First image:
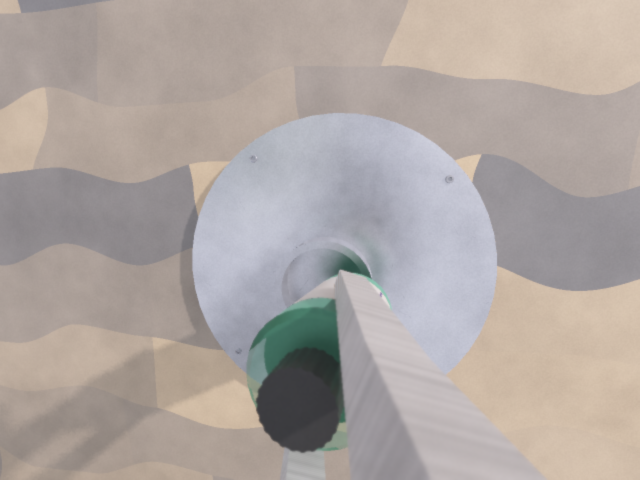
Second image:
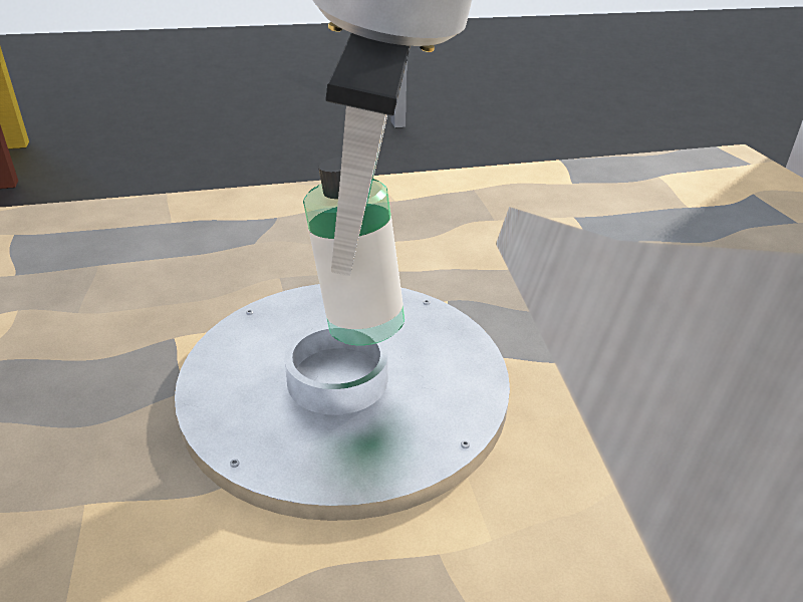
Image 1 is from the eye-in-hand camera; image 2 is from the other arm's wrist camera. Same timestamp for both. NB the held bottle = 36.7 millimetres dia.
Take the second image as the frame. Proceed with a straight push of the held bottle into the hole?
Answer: No. Tilt the held bottle's tail end 7° to the right and 4° nearer to the camera, pivoting on its leading end. Move the held bottle 15.3 mm to the left. Then guide it straight in.
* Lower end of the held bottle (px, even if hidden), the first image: [350, 312]
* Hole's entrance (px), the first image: [322, 290]
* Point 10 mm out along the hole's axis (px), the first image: [320, 296]
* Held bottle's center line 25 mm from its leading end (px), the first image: [341, 328]
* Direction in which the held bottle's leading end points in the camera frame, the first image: [0.25, -0.06, 0.97]
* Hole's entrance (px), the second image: [336, 354]
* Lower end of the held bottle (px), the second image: [367, 326]
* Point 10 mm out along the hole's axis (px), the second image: [335, 338]
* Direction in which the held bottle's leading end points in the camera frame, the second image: [0.11, 0.86, 0.50]
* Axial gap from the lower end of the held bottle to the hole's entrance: 18.4 mm
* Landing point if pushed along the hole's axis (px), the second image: [367, 355]
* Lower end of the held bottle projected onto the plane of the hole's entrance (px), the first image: [351, 299]
